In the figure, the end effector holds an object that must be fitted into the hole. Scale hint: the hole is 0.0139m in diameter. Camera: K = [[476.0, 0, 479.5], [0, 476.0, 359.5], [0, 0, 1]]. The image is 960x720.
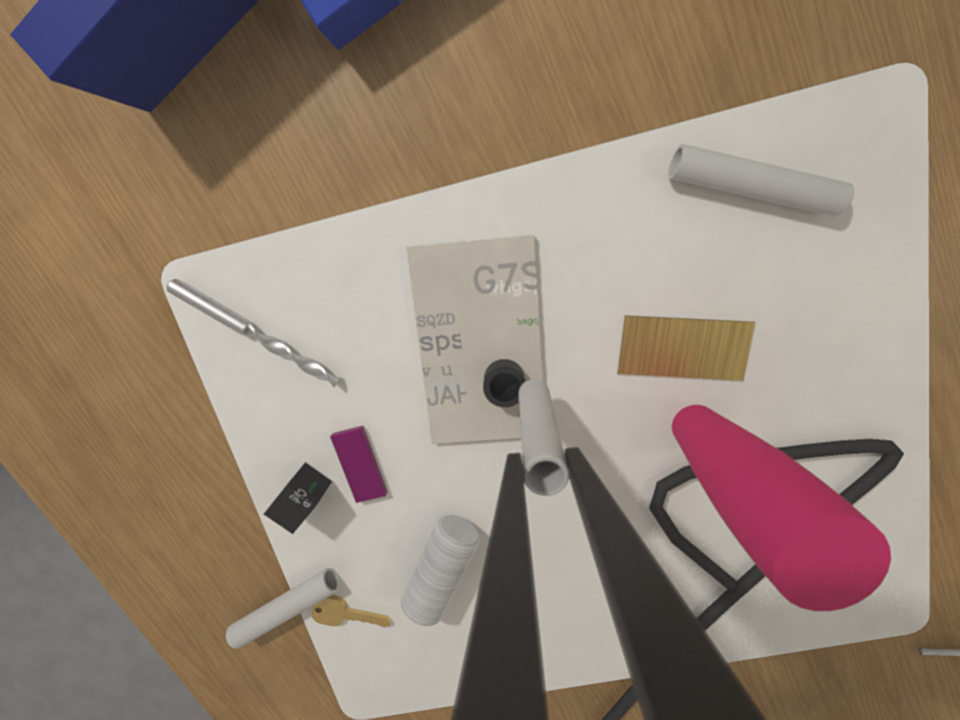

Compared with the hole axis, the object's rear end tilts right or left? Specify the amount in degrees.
Left, 1.3 degrees
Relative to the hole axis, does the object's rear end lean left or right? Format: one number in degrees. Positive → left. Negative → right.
1.3
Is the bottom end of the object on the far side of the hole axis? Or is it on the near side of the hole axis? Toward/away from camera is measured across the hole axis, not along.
Far side
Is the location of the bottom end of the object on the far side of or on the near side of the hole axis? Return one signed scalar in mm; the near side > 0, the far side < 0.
-3.1
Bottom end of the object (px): (534, 393)
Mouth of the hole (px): (504, 387)
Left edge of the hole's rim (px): (489, 389)
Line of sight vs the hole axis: 19.0 degrees
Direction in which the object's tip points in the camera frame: [0.06, -0.28, 0.96]
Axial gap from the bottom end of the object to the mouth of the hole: 4.7 mm
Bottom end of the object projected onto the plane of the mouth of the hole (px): (533, 390)
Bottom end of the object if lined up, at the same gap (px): (504, 390)
